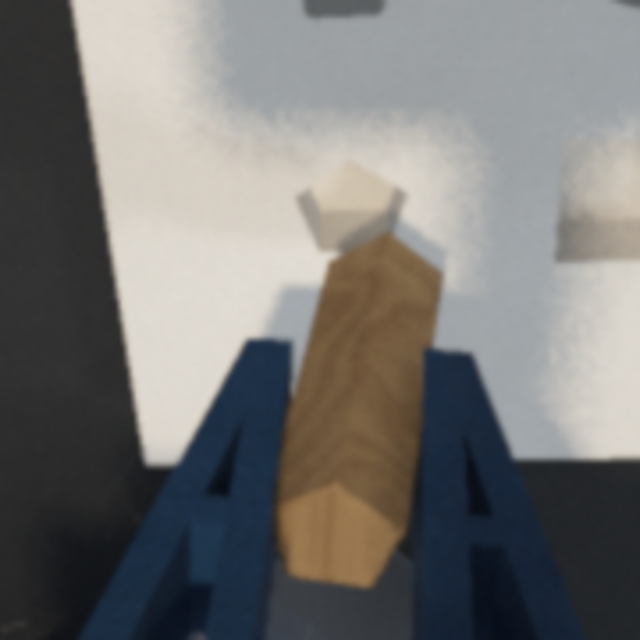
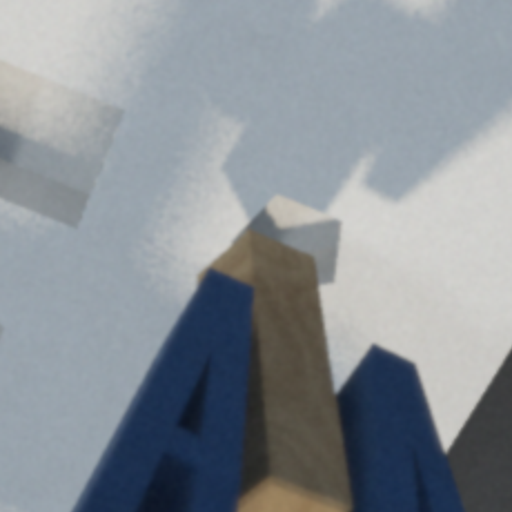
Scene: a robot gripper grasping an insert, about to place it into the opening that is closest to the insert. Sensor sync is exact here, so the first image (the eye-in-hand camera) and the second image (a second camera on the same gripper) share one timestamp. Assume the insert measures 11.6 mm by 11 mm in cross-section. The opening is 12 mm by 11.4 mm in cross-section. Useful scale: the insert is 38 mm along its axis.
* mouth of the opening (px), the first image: (351, 211)
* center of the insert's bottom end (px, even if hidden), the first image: (385, 280)
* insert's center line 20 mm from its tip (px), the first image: (359, 403)
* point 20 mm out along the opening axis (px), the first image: (350, 322)
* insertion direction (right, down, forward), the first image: [0.08, -0.63, 0.78]
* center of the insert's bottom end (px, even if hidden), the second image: (258, 279)
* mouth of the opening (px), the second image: (290, 247)
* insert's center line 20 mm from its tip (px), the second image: (269, 400)
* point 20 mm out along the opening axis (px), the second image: (280, 345)
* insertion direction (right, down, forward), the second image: [0.13, -0.52, 0.84]
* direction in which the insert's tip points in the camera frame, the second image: [0.02, -0.58, 0.82]
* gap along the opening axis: 11.4 mm
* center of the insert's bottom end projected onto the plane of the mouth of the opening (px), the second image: (264, 226)
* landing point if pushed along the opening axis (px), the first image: (384, 219)
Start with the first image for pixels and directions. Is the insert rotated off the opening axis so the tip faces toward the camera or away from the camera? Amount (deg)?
away, 0.6°
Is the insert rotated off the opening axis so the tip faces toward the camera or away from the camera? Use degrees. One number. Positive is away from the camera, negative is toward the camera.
0.6
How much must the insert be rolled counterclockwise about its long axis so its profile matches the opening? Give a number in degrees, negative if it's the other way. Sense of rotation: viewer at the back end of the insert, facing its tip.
4.8
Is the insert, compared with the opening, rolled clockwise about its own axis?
yes
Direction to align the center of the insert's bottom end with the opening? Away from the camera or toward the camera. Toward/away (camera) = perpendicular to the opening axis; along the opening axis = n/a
toward
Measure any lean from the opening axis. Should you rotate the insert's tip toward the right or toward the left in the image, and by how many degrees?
Toward the left, 7.1°
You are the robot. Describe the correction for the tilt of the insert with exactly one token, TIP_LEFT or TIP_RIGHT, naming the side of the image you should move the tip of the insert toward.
TIP_LEFT
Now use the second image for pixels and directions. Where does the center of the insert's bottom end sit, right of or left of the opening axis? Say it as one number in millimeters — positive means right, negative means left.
-2.9
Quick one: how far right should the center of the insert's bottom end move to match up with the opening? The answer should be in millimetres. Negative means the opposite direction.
2.9
